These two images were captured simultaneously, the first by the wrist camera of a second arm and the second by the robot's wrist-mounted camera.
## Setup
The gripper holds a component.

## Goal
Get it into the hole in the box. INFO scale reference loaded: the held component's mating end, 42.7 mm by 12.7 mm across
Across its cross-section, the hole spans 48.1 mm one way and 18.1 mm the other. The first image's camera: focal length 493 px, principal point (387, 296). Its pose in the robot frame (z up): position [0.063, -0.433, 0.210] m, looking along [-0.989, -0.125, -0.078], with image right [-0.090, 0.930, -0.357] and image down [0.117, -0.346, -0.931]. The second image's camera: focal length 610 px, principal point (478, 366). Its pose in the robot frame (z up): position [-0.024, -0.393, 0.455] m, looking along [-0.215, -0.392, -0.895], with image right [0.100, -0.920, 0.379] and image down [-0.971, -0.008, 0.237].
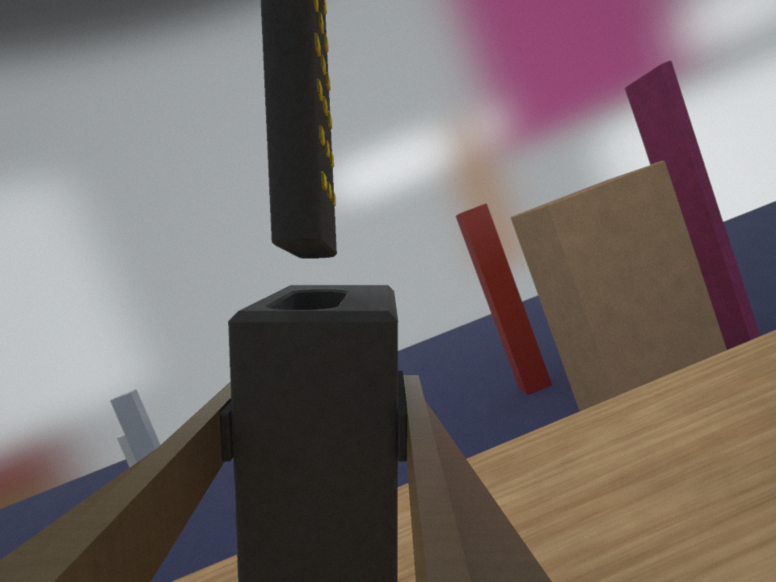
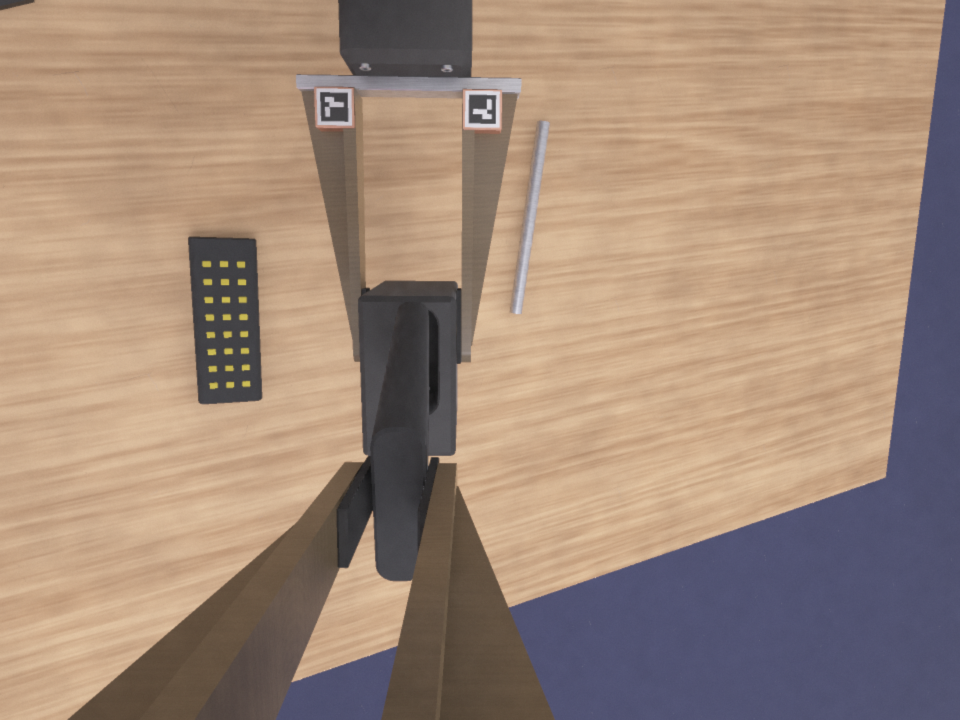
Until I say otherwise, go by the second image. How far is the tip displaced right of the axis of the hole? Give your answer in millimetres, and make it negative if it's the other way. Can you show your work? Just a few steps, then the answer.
Tip at (413, 351), hole at (417, 362)
Gap along the axis ≈ 14.1 mm
Pushed straight in, it lands at (416, 345)
Its miss has a component of 0.5 px left
Scale that way ≈ 2.3 px/mm
Offset = 0.5 / 2.3 = 0.2 mm
Answer: -0.2
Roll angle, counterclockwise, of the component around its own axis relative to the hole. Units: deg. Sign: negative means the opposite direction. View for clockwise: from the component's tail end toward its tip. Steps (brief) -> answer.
Across its tip, its midline runs from (399, 351) to (427, 351)
Matched to the hole, that would run from (399, 351) to (427, 351)
So it's rolled about 0°
Answer: 0
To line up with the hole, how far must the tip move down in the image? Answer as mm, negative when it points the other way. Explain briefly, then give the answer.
Tip at (413, 351), hole at (417, 362)
Gap along the axis ≈ 14.1 mm
Pushed straight in, it lands at (416, 345)
Its miss has a component of 17.6 px up in the image
Scale that way ≈ 2.25 px/mm
Offset = 17.6 / 2.25 = 7.8 mm
Answer: 7.8
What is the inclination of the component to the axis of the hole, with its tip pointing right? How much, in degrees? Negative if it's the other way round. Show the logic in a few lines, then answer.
Tip at (413, 351)
50 mm back along its center line: (409, 400)
If it were straight, that would be at (401, 380)
The difference has a component of 7.2 px right
At about 3.01 px/mm, that's 7.2 / 3.01 = 2.4 mm
Its tail end leans asin(2.4 / 50) = 3° that way, so its tip points left
Answer: -3
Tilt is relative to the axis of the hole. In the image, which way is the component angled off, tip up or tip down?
Tip up
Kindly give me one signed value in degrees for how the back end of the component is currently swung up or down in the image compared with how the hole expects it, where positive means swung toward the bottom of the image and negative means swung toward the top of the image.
+8°
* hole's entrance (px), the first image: (312, 297)
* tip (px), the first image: (308, 251)
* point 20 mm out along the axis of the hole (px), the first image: (311, 231)
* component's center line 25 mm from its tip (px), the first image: (304, 163)
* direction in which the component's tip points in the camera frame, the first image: [0.05, 1.00, -0.02]
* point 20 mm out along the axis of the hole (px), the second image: (413, 373)
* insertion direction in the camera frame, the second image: [-0.02, -0.22, 0.98]
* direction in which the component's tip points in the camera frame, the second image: [-0.07, -0.35, 0.93]
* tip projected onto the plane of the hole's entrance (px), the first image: (309, 301)
